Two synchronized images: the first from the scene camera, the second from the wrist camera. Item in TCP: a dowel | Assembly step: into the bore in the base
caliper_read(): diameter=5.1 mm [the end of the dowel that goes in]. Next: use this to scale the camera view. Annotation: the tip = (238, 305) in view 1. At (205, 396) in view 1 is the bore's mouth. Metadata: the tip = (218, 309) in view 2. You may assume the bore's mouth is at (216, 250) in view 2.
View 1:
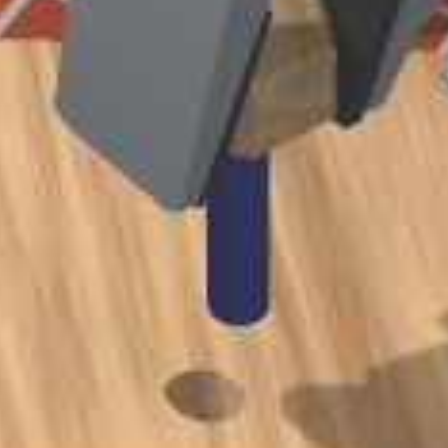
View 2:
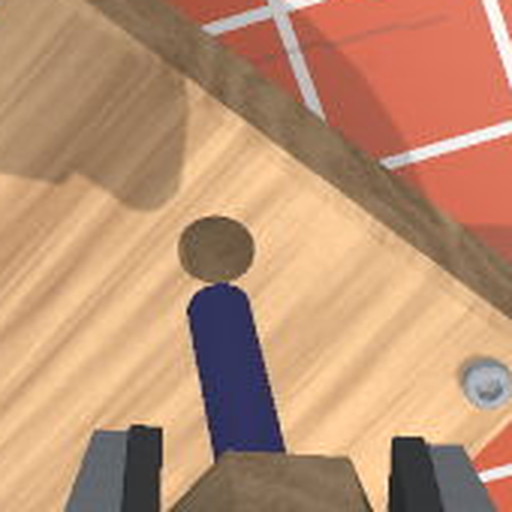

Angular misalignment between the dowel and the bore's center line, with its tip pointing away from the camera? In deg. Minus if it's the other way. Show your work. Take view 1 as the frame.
If it were straight, the dowel would be seen about 52° from end-on
It's seen about 49° from end-on
Its rear end leans 52 - 49 = 3° toward the camera, so its tip points away from the camera
Answer: 3

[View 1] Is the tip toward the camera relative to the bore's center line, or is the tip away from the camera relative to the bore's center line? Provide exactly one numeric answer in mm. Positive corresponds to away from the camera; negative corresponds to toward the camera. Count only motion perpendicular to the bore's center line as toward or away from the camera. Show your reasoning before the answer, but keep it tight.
View 1: tip at (238, 305), bore at (205, 396)
View 2: tip at (218, 309), bore at (216, 250)
Let g be the gap along the axis, d the offset away from view 1's camera, and s the offset to the right in view 1
s ≈ 1.3 mm
In view 1 it looks 7.8 mm out along the axis: 0.78 g + 0.63 d = 7.8
In view 2 it looks 0.2 mm across the axis (right is positive): -0.83 d - 0.56 s = 0.2
Solving: g = 10.9 mm, d = -1.1 mm
Answer: -1.1

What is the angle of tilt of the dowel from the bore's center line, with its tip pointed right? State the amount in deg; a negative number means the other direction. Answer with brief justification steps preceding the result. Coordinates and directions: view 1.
Tip at (238, 305)
10 mm back along its center line: (238, 213)
If it were straight, that would be at (257, 210)
The difference has a component of 17.4 px left
At about 12.28 px/mm, that's 17.4 / 12.28 = 1.4 mm
Its rear end leans asin(1.4 / 10) = 8° that way, so its tip points right
Answer: 8
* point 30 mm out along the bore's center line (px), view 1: (260, 111)
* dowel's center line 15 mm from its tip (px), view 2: (249, 451)
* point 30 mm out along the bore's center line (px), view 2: (218, 500)
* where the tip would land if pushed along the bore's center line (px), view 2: (217, 233)
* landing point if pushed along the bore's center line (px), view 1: (219, 406)

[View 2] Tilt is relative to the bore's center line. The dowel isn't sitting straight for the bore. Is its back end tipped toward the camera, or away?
Away
